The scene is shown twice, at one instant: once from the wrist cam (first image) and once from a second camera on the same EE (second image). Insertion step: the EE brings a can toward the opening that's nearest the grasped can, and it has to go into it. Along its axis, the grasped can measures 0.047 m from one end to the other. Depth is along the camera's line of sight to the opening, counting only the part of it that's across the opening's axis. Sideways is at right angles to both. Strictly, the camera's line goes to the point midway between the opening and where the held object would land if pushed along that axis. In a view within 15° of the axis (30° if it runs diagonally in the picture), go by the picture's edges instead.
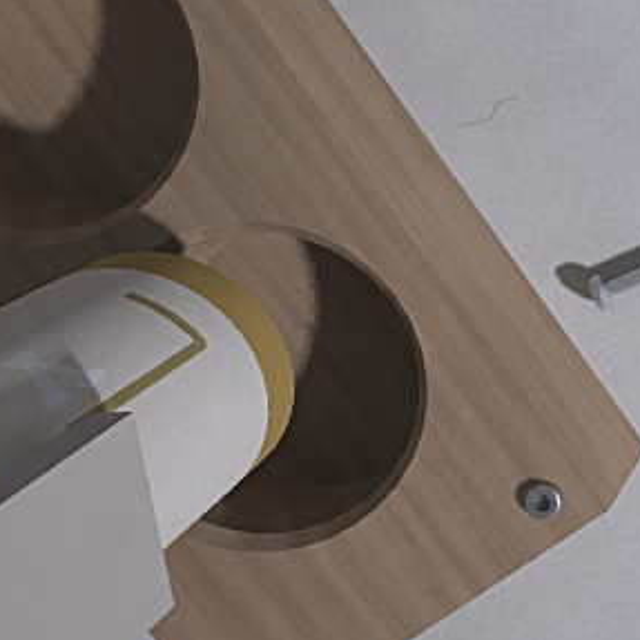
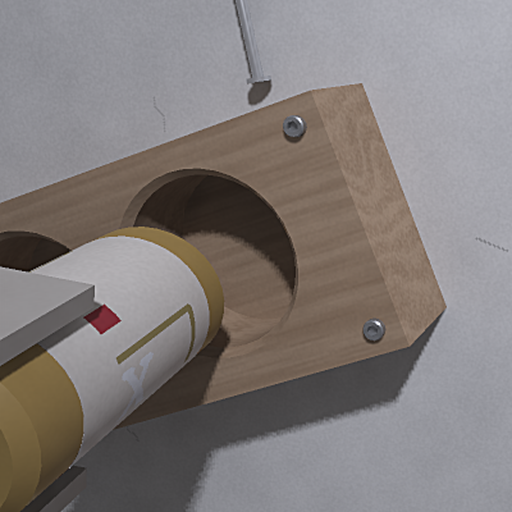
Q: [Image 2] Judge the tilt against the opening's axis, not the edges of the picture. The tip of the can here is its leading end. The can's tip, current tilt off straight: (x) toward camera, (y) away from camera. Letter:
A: y

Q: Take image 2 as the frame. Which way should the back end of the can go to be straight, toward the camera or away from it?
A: Away from the camera, by 5°.

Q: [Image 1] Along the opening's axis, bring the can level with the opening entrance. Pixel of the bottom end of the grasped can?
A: [210, 348]

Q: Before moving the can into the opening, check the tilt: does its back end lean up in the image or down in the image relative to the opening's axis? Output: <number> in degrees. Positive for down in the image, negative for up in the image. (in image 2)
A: 7

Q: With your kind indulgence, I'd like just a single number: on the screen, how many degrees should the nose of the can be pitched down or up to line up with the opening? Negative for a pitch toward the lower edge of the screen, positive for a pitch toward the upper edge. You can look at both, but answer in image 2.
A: -7°

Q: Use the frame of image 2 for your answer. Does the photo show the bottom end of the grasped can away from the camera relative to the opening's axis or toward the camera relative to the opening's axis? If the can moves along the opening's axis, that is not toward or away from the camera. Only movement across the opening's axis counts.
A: away

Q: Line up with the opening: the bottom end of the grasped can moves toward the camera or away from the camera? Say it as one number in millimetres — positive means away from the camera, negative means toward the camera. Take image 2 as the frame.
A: -6.9

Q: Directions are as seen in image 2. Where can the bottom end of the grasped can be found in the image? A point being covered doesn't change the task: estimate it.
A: [157, 291]

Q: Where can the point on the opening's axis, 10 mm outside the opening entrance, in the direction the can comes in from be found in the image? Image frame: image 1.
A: [203, 418]

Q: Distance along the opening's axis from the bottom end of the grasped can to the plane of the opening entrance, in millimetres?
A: 6.2 mm

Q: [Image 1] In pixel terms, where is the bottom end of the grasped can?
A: [177, 364]

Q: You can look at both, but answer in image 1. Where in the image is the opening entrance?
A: [254, 388]

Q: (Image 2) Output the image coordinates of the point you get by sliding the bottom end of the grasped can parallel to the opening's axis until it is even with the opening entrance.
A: [181, 280]

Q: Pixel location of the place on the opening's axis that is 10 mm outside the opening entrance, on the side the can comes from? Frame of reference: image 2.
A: [168, 282]

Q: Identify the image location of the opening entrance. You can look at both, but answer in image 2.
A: [206, 265]
